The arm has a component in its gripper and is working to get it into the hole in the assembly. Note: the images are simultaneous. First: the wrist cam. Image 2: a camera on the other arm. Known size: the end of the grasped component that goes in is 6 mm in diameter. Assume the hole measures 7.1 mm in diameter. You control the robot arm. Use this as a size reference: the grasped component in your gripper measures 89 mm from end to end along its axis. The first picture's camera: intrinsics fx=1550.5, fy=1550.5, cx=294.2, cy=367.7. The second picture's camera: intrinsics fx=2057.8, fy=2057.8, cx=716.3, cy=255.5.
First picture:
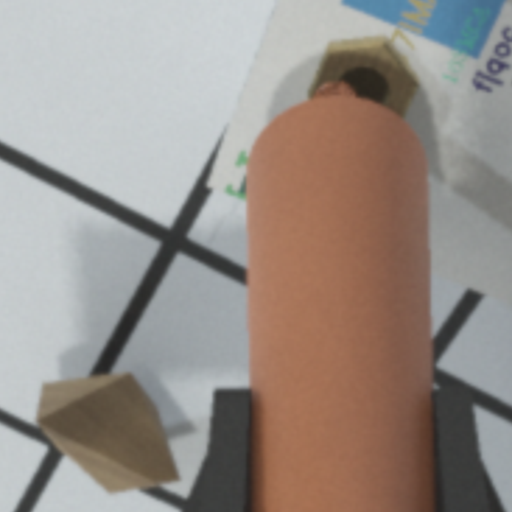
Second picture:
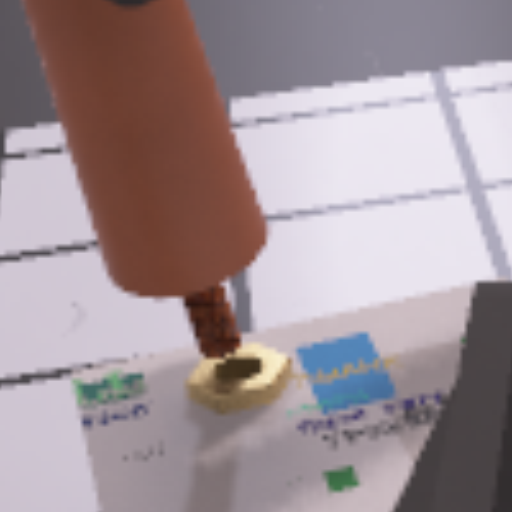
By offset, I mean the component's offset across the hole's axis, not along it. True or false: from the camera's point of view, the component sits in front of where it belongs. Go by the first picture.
False
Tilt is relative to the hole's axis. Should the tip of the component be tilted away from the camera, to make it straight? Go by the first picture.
Yes
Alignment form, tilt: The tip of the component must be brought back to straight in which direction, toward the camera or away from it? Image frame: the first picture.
The tip must be brought back 8° away from the camera.
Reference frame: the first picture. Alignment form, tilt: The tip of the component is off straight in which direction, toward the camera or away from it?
The tip is off straight by 8° toward the camera.
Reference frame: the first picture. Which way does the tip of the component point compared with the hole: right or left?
Left
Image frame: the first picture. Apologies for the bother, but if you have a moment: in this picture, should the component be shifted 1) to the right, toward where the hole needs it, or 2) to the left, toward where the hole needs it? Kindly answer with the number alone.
1
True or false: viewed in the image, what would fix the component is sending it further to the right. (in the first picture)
True
